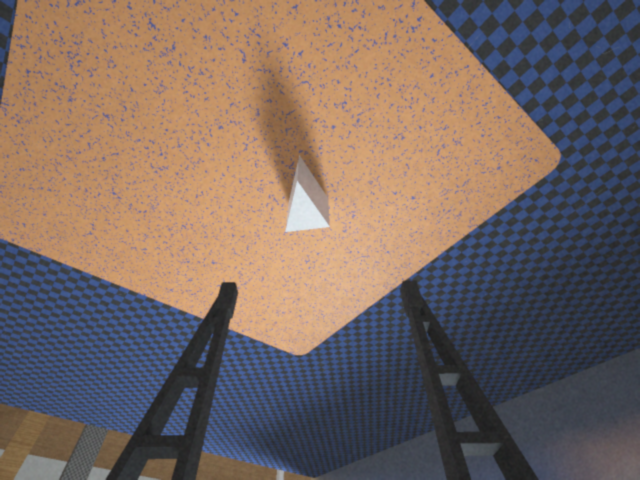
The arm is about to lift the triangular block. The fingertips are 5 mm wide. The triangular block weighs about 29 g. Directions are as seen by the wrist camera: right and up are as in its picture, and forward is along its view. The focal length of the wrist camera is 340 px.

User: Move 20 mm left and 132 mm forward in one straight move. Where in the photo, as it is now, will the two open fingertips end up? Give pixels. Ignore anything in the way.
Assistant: (251, 265) and (340, 264)

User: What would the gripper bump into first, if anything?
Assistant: Nothing

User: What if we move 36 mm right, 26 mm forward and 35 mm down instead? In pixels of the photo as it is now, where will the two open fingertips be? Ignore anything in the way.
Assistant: (317, 346) and (456, 345)

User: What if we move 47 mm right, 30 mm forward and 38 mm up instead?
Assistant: (338, 209) and (475, 208)

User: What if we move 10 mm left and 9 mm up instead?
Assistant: (214, 268) and (377, 267)

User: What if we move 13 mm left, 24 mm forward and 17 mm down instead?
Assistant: (224, 312) and (365, 311)

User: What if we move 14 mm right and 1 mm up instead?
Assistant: (267, 284) and (431, 282)

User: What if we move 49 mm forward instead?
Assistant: (257, 275) and (381, 274)

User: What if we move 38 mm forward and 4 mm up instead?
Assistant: (253, 270) and (384, 269)

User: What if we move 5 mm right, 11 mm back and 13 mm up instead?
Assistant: (244, 260) and (419, 259)
